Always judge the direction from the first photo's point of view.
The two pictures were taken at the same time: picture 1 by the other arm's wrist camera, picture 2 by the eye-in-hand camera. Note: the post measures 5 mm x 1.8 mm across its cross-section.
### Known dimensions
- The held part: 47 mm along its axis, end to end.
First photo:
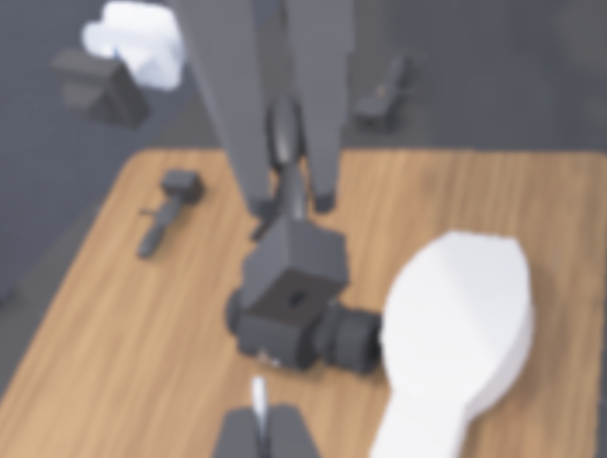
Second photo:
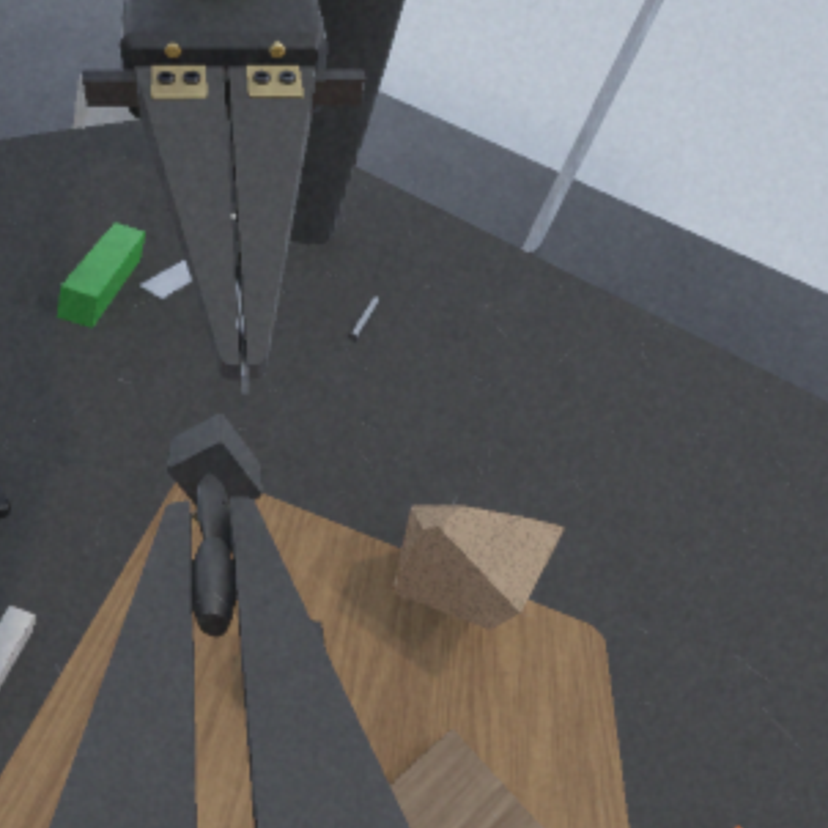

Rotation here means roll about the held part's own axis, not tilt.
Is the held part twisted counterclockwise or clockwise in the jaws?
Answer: clockwise
